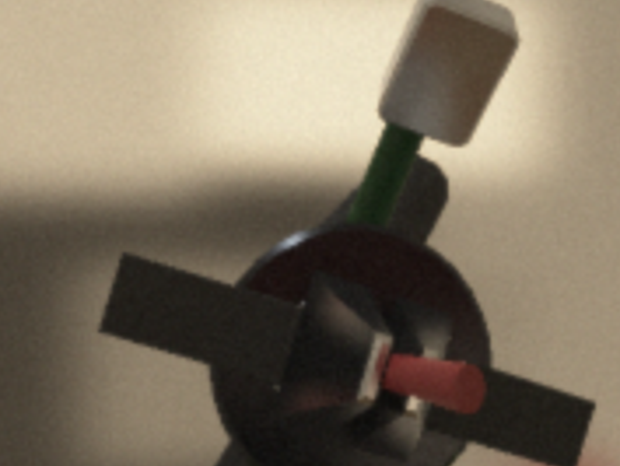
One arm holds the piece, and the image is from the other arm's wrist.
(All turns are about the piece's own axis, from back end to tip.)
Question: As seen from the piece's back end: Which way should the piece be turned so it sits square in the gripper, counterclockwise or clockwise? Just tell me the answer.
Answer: Counterclockwise
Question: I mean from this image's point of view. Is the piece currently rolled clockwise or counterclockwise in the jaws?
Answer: Counterclockwise
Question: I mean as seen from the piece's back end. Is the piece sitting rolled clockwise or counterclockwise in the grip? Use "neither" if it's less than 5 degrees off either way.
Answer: Clockwise
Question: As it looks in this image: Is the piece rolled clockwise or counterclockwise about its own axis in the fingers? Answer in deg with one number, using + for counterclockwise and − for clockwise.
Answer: 16.3
